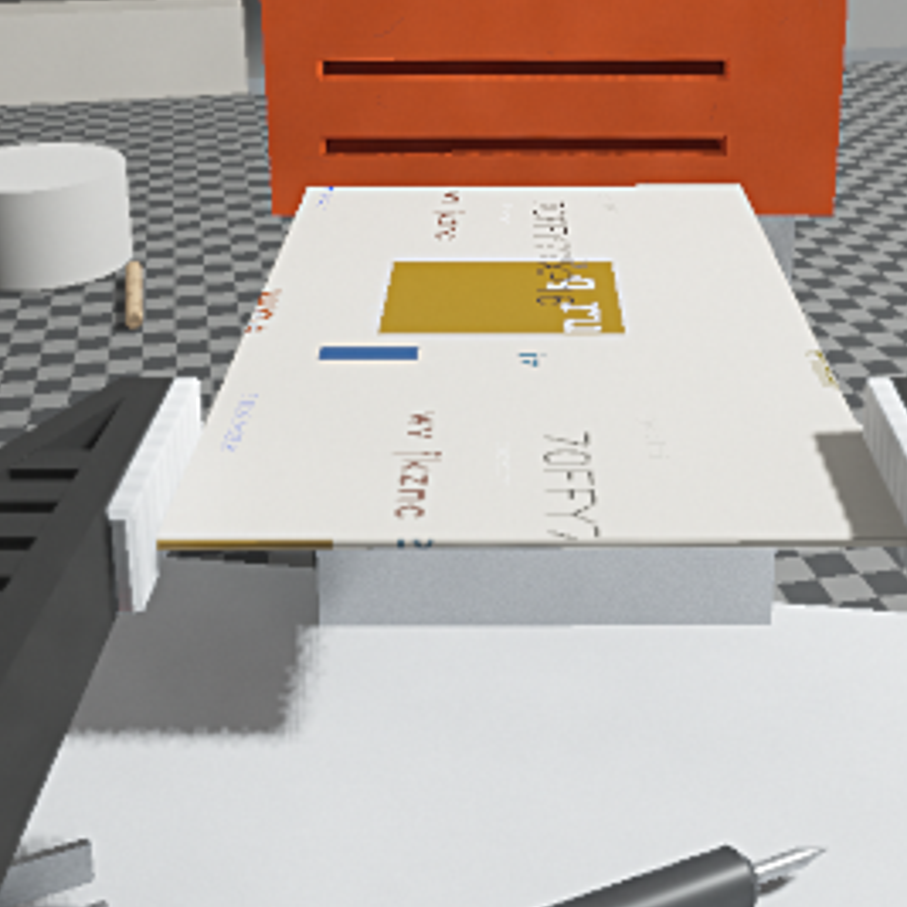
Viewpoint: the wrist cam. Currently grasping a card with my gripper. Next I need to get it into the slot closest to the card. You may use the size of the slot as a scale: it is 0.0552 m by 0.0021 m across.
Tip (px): [524, 189]
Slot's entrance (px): [524, 145]
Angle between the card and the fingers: 0 deg
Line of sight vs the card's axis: 17 deg
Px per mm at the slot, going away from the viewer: 6.9
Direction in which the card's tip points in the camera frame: [-0.01, -0.31, 0.95]
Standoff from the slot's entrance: 21.8 mm
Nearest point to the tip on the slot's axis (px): [524, 192]
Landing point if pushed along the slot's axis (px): [524, 142]
